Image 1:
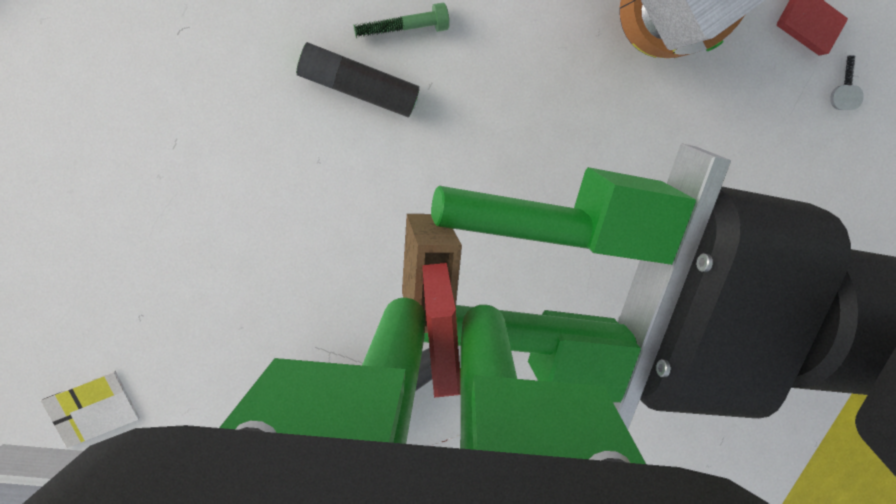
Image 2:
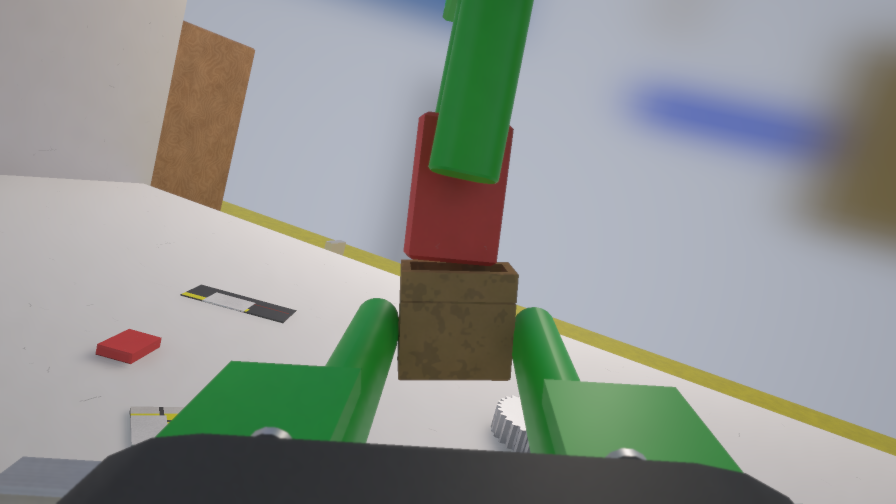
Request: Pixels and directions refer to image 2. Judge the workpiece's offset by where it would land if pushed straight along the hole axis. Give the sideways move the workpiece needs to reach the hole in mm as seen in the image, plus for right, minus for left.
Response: +1.9 mm
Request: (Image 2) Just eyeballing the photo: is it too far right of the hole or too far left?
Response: It's too far left.
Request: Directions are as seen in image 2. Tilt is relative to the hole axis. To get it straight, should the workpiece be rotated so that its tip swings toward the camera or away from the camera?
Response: Away from the camera
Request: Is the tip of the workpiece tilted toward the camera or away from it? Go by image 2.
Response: toward
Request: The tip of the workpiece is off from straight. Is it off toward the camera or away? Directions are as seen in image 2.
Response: toward
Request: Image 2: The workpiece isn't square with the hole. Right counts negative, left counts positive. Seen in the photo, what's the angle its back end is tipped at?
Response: -3.7°
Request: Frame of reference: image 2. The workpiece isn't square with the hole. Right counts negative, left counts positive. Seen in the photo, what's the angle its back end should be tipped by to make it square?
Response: 3.7°
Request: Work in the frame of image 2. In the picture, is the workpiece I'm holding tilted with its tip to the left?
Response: Yes
